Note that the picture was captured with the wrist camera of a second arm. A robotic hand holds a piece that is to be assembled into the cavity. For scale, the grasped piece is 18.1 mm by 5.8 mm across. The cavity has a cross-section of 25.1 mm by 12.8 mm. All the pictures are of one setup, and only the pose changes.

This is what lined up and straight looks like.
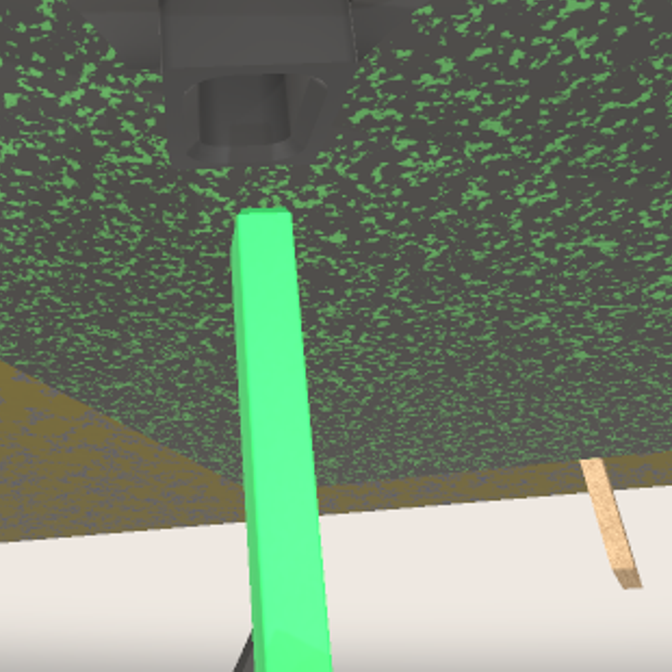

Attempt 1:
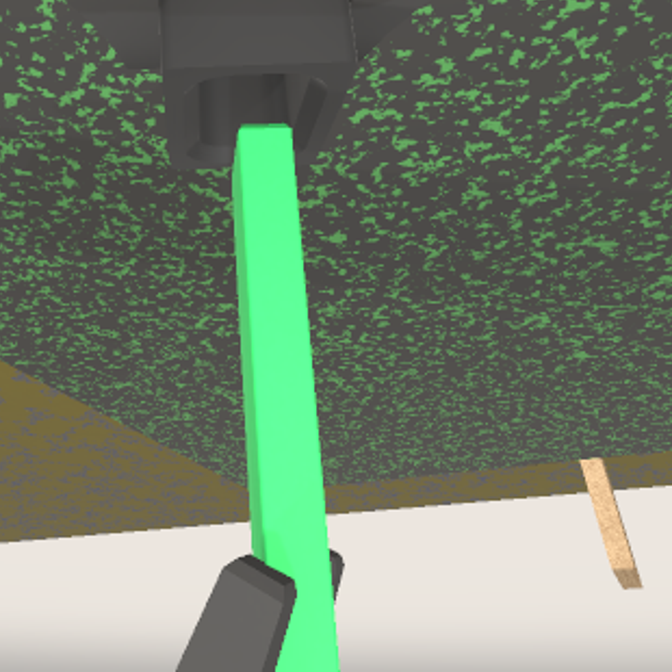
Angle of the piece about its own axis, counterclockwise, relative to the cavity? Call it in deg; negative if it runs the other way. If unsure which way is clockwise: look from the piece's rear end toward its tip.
0.0
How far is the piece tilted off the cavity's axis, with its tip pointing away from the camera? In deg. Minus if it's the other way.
0.0
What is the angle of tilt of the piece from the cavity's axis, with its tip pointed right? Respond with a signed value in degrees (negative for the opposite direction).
0.3
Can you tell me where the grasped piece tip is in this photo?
[258, 149]

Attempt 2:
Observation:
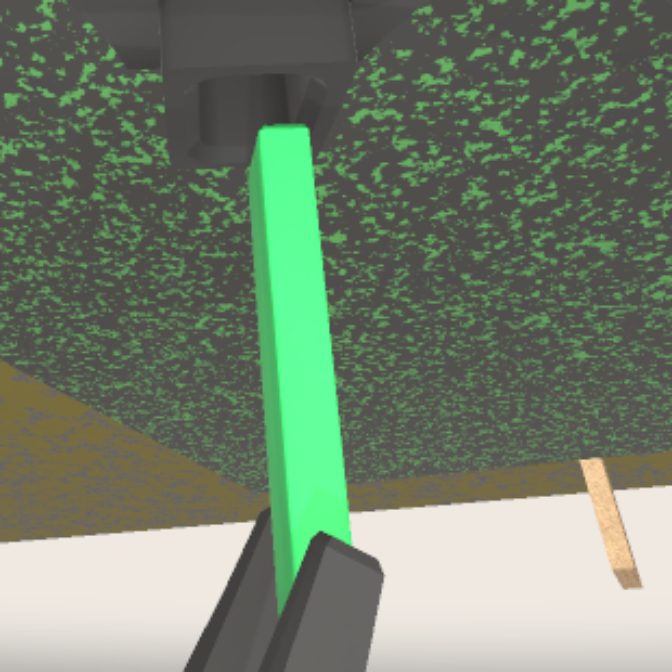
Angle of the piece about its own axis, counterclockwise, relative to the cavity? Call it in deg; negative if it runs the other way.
-0.6
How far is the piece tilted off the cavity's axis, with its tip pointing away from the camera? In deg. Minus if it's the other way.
0.0
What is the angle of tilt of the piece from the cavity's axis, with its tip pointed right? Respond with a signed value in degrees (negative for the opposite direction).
0.0
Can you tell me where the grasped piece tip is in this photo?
[275, 149]

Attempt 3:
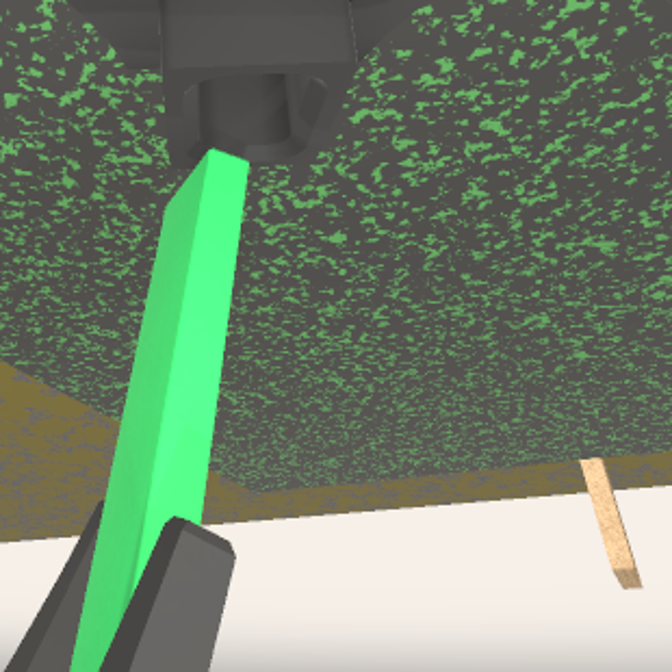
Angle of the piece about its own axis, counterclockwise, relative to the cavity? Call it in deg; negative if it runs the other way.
-20.5
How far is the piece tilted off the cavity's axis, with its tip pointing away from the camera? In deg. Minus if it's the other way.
15.5
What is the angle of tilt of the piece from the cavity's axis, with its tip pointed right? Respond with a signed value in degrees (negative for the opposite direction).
10.1
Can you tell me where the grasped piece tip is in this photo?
[205, 181]

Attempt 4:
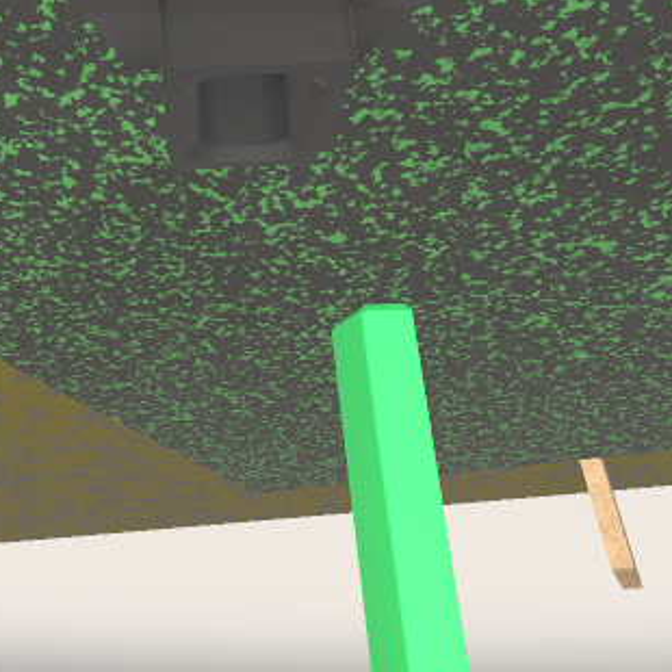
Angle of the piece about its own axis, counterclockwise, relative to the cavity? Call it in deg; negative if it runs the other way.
-1.0
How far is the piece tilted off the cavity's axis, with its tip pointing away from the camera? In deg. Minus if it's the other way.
0.1
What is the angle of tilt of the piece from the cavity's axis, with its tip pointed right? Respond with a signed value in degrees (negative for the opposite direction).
-0.7
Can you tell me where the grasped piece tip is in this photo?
[367, 314]

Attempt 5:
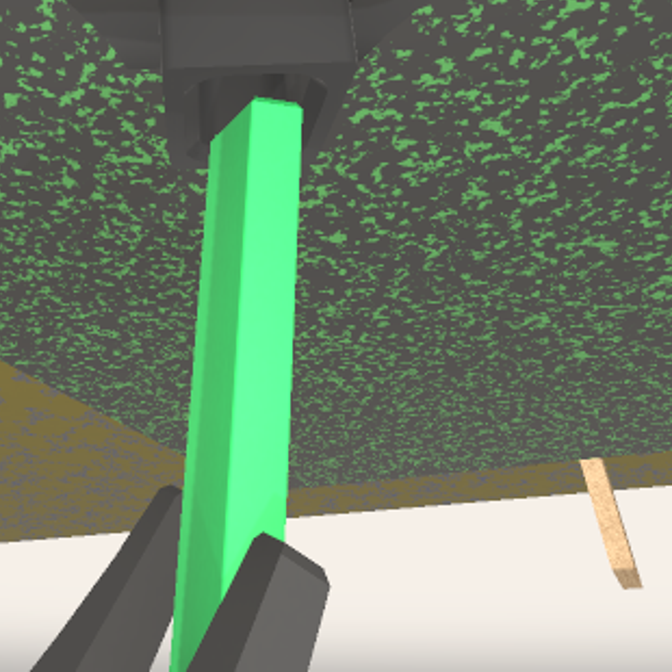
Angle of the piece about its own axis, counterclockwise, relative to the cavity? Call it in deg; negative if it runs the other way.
-13.6
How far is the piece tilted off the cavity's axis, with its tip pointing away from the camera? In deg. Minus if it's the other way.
-4.0
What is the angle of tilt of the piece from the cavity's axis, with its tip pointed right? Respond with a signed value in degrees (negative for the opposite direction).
7.3
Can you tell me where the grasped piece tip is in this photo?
[252, 120]

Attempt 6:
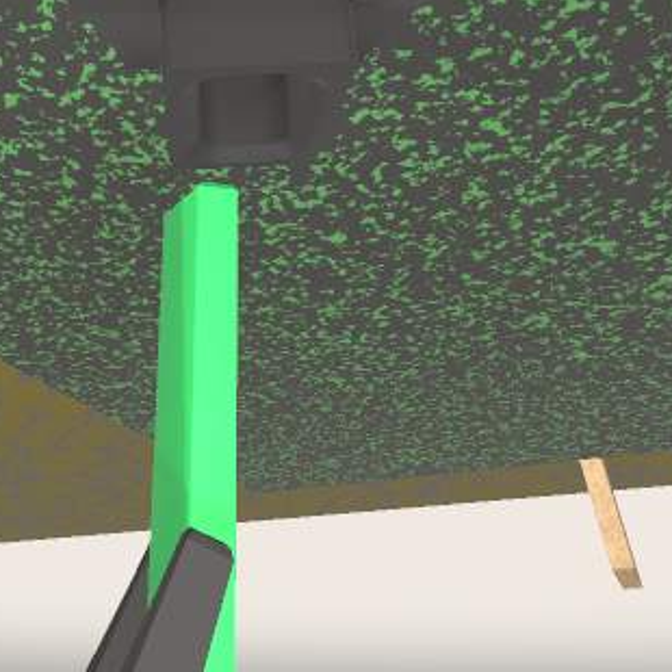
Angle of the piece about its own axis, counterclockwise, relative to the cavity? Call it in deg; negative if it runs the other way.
-17.6
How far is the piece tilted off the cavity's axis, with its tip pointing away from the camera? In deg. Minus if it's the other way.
-0.6
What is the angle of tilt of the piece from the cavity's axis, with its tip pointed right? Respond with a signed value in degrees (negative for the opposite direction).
3.8
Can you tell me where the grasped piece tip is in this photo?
[198, 198]

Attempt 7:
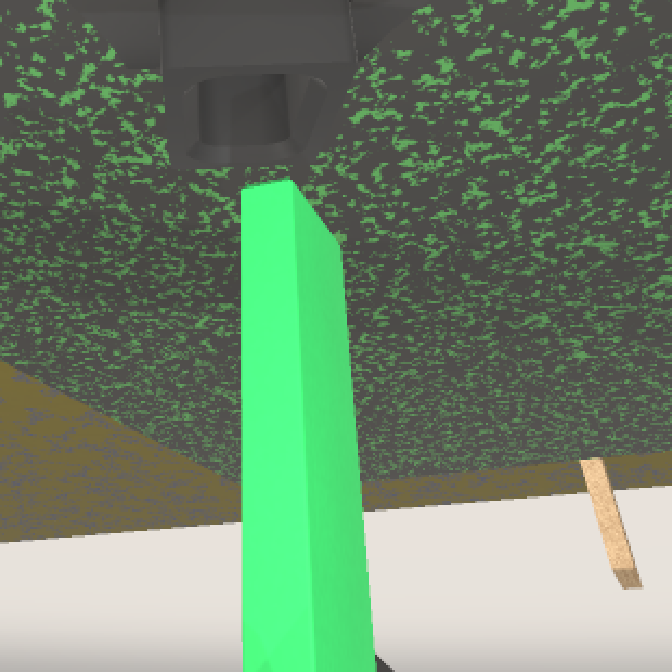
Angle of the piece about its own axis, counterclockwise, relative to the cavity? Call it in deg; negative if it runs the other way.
25.2
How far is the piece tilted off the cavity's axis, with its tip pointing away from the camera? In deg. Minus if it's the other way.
11.4
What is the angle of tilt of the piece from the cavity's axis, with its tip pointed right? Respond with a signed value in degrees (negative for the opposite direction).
2.5
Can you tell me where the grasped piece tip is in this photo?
[293, 213]
